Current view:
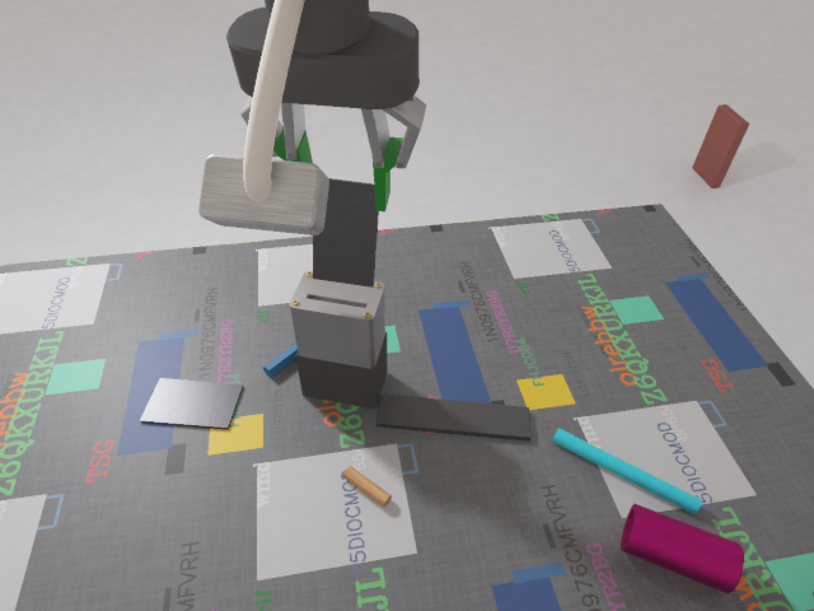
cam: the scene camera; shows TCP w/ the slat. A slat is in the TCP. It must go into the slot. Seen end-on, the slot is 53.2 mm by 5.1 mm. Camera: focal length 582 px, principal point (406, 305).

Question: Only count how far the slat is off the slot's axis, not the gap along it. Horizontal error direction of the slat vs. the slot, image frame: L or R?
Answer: R
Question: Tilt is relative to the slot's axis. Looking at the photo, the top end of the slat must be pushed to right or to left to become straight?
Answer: left
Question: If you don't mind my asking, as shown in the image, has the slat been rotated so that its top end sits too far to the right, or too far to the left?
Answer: Its top end sits 6° too far to the right.
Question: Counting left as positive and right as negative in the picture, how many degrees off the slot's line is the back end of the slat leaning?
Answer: -6°
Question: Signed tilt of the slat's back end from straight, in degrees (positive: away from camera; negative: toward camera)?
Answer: +16°
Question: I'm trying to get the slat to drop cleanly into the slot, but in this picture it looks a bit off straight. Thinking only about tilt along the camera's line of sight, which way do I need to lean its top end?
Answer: Toward the camera
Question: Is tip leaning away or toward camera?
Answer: toward
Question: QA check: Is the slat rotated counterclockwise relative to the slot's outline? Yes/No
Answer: Yes
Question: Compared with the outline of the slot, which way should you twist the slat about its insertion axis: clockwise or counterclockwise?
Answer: Twist it clockwise.
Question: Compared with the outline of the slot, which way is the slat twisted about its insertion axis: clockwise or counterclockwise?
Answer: It's twisted counterclockwise.
